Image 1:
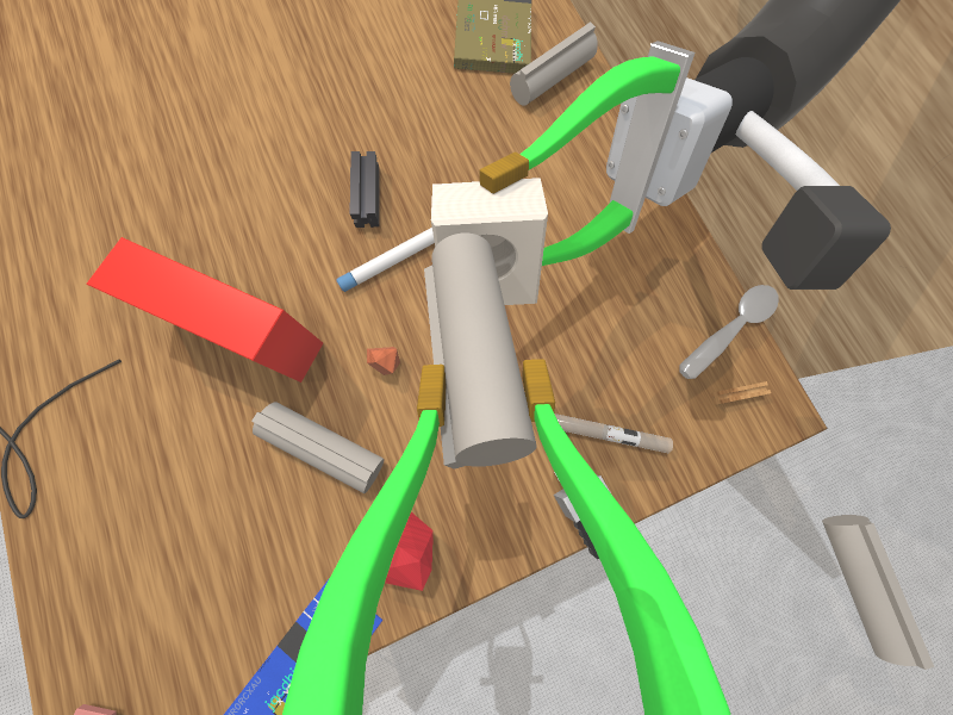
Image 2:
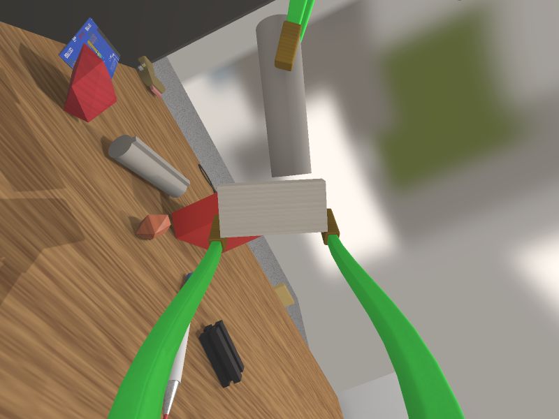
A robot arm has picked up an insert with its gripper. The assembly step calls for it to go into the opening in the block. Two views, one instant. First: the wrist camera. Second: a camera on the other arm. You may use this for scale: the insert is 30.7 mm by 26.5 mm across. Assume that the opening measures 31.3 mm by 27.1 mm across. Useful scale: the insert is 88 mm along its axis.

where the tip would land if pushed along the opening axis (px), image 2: (292, 184)
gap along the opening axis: 6 mm
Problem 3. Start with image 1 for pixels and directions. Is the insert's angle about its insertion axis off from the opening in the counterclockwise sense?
Yes.
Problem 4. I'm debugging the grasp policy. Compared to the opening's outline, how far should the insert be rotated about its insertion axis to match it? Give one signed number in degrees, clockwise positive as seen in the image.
24.7°
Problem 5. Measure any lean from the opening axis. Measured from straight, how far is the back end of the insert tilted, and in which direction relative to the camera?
3.2°, away from the camera
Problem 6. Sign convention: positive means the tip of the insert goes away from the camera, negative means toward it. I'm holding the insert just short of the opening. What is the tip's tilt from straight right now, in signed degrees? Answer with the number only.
-3.2
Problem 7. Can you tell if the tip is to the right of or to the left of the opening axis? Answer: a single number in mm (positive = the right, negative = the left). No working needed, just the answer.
-11
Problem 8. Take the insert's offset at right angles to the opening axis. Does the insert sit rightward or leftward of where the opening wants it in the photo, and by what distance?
Leftward, 11 mm
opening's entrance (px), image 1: (486, 260)
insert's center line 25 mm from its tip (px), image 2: (287, 136)
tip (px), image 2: (291, 175)
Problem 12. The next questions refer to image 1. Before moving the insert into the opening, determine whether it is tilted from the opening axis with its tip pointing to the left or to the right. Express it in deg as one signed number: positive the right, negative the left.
-6.2
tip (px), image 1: (462, 257)
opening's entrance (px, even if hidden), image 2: (280, 183)
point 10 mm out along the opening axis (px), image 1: (487, 275)
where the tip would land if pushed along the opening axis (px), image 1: (462, 248)
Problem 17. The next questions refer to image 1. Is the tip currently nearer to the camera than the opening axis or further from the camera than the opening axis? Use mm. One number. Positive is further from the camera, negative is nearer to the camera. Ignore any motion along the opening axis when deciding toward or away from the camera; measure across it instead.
-8
